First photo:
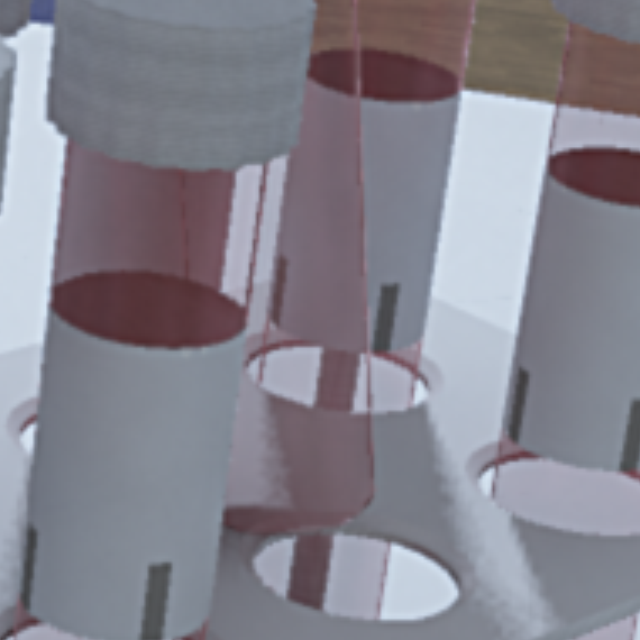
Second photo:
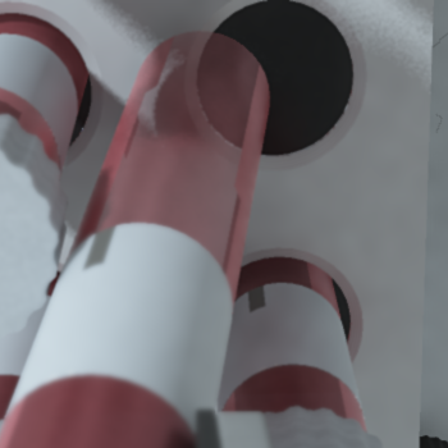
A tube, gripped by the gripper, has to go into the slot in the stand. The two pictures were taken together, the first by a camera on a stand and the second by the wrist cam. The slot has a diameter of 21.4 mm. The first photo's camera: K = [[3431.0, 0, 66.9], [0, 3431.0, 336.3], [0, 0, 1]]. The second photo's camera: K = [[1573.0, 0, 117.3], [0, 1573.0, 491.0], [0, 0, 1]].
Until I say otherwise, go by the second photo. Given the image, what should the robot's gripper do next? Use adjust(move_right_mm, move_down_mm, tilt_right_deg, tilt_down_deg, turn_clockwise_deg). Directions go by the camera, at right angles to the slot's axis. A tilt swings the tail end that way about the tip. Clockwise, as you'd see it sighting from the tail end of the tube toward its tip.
adjust(9.9, -1.3, 6, -8, 0)
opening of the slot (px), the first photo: (357, 563)
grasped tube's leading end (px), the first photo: (286, 501)
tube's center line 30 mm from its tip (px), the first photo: (274, 235)
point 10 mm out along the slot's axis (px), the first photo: (370, 476)
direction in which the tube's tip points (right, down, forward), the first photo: [0.07, 0.91, 0.40]
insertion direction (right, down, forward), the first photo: [-0.10, 0.92, 0.39]
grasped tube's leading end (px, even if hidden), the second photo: (202, 95)
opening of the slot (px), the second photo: (275, 81)
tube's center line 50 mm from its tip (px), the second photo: (155, 261)
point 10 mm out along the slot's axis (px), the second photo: (278, 98)
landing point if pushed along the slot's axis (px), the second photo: (202, 90)
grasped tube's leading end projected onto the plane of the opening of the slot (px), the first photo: (283, 527)
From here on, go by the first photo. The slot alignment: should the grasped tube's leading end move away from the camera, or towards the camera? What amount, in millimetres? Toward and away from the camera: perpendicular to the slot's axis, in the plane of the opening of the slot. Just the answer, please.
towards, 5.8 mm
